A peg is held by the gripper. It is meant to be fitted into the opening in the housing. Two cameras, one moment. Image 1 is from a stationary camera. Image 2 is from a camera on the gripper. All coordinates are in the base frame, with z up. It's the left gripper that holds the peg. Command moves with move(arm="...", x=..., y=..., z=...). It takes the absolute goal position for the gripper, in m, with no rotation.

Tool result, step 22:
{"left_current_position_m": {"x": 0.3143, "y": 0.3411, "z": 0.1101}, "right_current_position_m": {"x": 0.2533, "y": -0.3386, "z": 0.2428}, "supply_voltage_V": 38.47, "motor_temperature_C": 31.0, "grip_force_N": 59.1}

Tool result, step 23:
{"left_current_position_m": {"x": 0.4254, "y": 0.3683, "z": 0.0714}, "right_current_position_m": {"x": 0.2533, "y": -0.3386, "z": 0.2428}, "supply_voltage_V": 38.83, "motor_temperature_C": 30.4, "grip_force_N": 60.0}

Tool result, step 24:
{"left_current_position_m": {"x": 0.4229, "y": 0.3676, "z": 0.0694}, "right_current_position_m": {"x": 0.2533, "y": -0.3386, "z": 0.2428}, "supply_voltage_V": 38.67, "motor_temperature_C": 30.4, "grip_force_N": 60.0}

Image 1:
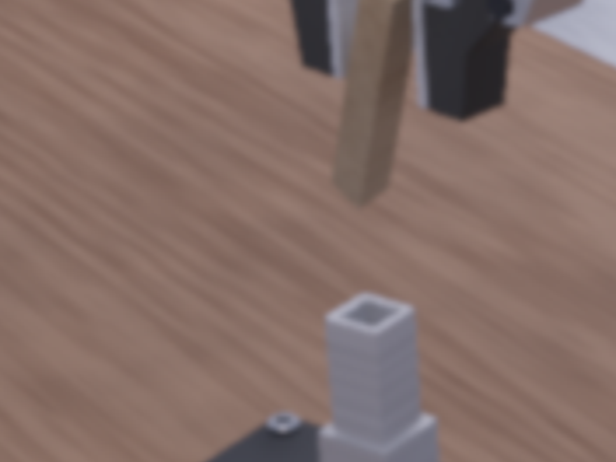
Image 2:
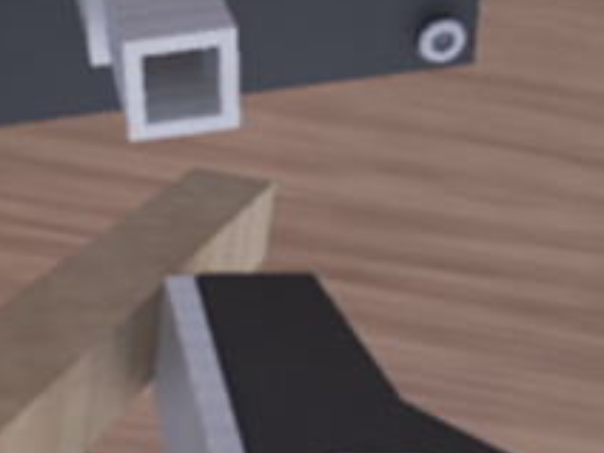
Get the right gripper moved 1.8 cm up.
move(arm="right", x=0.2533, y=-0.3386, z=0.2608)

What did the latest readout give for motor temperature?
30.4 C
